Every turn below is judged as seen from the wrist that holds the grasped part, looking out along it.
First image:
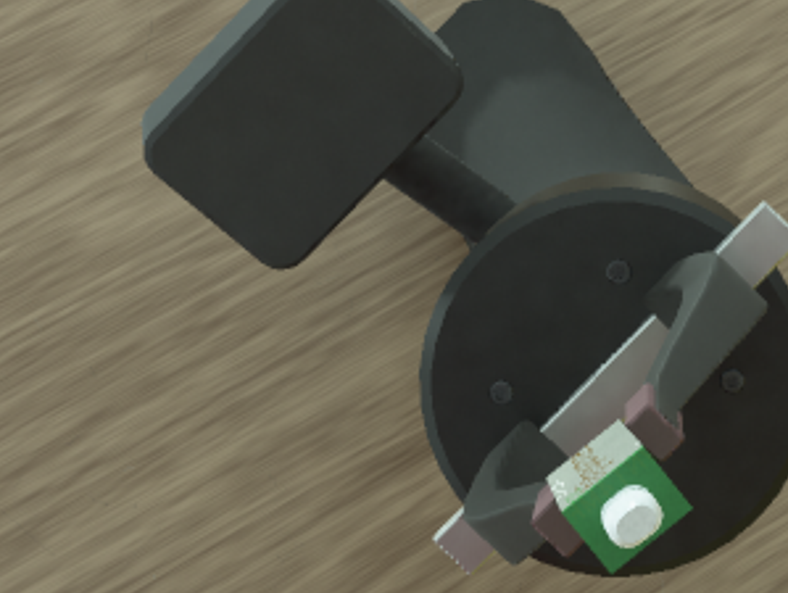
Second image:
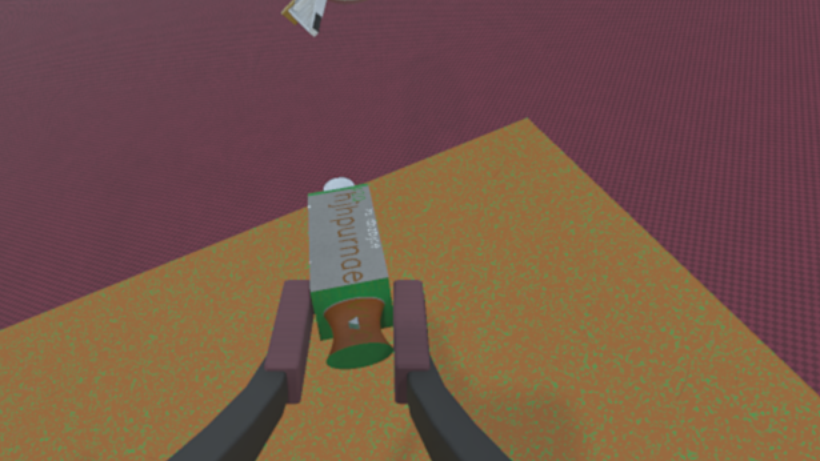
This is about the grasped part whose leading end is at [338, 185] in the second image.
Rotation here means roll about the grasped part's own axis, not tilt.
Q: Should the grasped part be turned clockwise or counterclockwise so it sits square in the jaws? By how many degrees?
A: clockwise, 8°
